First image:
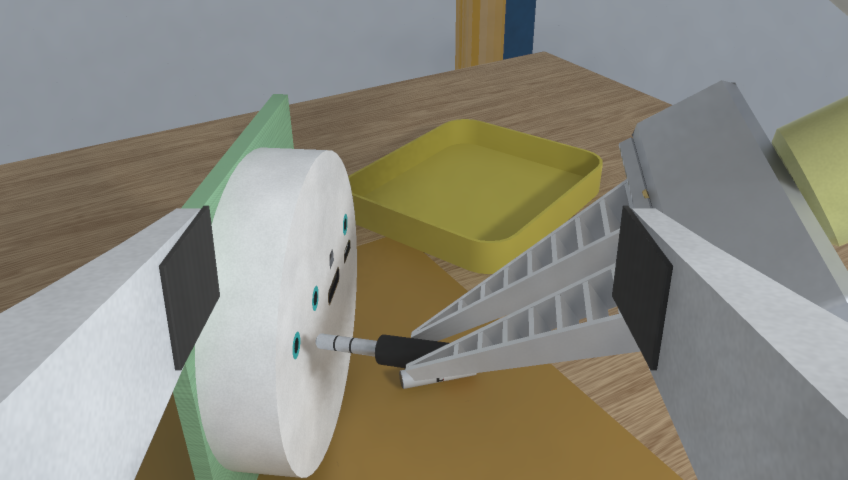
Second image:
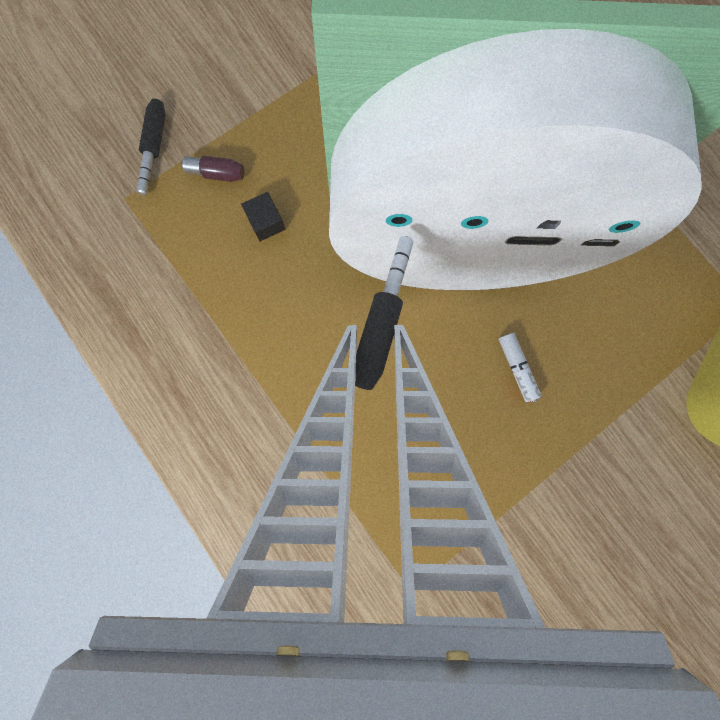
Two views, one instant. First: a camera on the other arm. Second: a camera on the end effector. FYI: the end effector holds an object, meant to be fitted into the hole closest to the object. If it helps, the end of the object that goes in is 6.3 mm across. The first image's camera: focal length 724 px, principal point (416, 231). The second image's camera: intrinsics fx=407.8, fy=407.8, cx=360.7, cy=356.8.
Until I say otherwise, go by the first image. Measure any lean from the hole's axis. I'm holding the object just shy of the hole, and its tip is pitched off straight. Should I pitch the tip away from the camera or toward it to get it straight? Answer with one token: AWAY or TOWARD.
TOWARD
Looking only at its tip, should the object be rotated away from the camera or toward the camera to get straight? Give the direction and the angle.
Toward the camera, 18°
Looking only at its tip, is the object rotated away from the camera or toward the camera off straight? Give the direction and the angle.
Away from the camera, 18°
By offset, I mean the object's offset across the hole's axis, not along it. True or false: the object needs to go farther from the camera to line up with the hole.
False
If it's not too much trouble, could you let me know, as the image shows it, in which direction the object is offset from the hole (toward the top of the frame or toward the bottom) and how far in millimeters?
Toward the top of the frame, 3 mm
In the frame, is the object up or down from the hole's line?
It's up from the line in the frame.
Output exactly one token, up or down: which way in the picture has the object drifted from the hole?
up
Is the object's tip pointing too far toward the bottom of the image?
No
